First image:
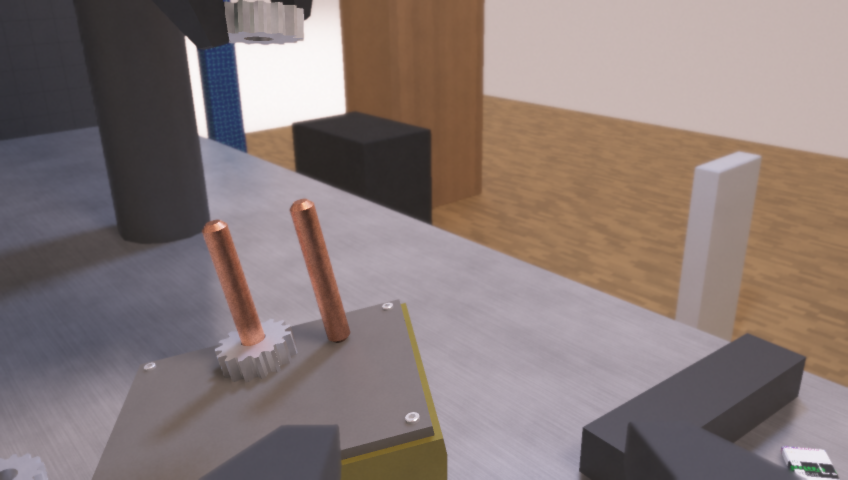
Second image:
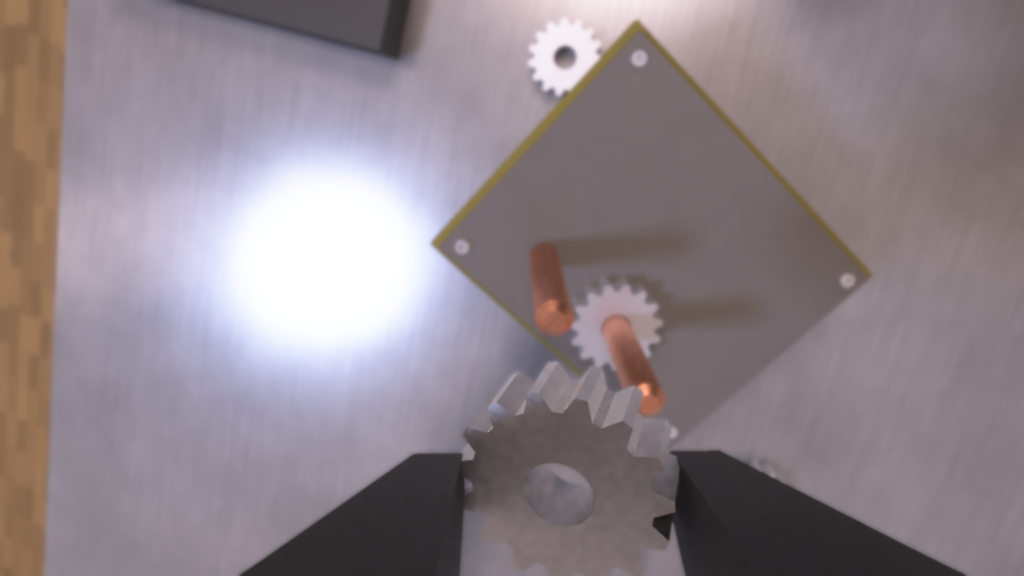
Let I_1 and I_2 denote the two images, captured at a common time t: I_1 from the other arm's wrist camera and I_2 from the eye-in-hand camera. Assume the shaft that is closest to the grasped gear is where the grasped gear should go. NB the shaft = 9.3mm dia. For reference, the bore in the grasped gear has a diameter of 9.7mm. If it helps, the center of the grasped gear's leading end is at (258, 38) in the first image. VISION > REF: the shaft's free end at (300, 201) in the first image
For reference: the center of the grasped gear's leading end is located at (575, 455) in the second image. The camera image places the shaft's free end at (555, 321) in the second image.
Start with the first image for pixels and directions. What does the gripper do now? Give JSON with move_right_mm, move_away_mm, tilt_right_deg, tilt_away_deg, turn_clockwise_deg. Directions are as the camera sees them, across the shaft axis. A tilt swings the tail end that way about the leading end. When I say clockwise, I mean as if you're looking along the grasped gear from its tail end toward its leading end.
{"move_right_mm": -1.8, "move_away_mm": 0.8, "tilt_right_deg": -14, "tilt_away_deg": -13, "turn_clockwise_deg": 0}

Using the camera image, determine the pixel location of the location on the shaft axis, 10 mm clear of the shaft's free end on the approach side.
(292, 175)

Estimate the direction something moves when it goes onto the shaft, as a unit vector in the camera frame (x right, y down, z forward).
[0.20, 0.90, 0.39]

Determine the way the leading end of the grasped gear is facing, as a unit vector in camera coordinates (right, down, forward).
[0.00, 0.99, 0.13]

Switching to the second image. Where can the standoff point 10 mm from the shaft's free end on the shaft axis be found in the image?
(558, 337)

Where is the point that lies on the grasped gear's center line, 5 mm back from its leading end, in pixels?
(566, 475)

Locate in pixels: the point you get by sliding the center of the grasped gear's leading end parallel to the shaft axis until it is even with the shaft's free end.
(551, 314)

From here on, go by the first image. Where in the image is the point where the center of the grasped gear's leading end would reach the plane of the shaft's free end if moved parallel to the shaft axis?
(305, 200)

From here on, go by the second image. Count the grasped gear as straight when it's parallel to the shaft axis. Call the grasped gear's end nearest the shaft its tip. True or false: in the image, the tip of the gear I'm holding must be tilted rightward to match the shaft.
False

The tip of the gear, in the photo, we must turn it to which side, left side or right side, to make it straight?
left
